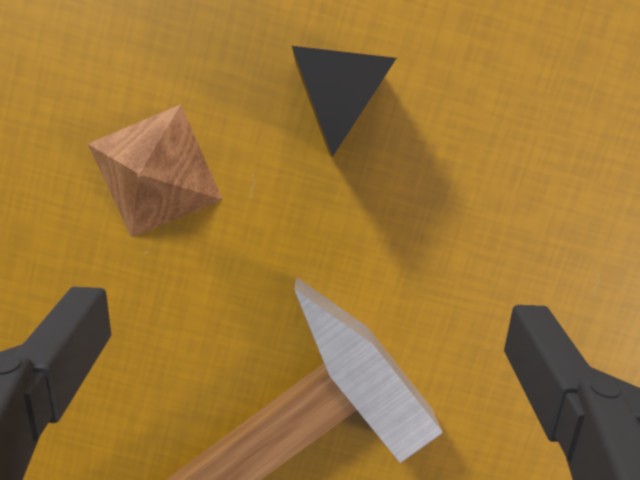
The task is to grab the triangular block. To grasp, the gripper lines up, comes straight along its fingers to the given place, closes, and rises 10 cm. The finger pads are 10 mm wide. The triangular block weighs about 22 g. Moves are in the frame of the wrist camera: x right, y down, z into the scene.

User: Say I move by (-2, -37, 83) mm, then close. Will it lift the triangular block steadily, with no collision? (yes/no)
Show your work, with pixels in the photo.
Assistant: Open fingertips: (187, 185) and (429, 195)
Their height above the table: 20 mm
Way in: clear.
Between the pads: nothing. They close 8 mm to the side of it.
Answer: no
